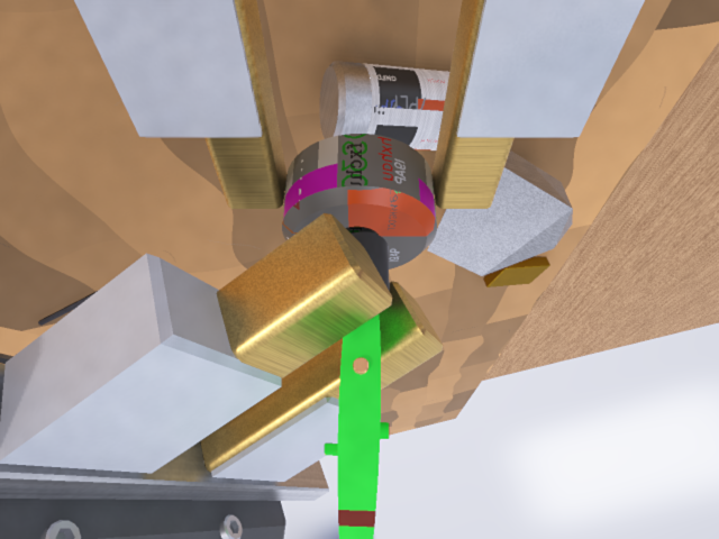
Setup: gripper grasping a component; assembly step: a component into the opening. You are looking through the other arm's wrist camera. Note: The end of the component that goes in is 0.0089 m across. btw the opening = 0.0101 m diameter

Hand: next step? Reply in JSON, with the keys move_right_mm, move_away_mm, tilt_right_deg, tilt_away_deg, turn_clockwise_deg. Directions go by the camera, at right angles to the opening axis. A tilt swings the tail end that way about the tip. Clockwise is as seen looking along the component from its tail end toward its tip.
{"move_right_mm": -1.5, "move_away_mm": 14.9, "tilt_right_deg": 2, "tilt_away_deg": 6, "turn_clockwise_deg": 0}
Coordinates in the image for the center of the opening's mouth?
[356, 238]
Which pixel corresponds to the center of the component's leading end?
[364, 246]
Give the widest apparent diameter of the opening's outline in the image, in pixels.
45
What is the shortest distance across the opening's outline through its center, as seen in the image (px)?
24
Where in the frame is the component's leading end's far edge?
[364, 259]
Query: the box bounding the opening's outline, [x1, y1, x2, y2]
[334, 226, 379, 249]
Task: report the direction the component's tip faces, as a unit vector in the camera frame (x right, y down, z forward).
[0.03, -0.83, 0.55]
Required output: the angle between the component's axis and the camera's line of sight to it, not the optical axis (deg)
54
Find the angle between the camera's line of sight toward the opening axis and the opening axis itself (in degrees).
59
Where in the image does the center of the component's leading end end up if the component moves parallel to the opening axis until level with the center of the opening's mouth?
[364, 198]
